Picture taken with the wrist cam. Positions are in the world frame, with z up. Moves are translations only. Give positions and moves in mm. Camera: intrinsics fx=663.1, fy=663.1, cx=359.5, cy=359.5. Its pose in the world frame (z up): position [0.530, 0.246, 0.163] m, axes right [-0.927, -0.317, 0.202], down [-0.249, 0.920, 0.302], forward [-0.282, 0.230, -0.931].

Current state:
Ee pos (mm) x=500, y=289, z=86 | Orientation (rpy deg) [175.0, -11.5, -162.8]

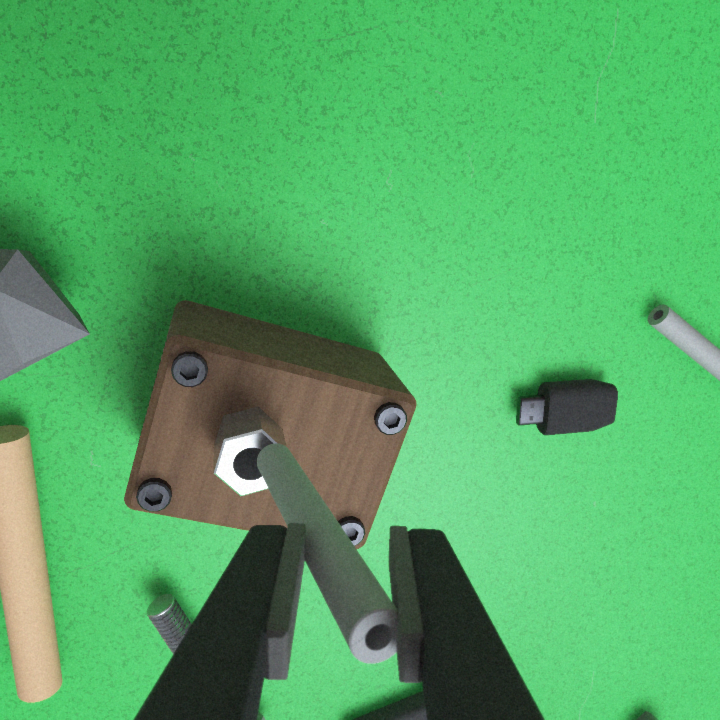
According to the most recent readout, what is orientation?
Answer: [175.0, -11.5, -162.8]
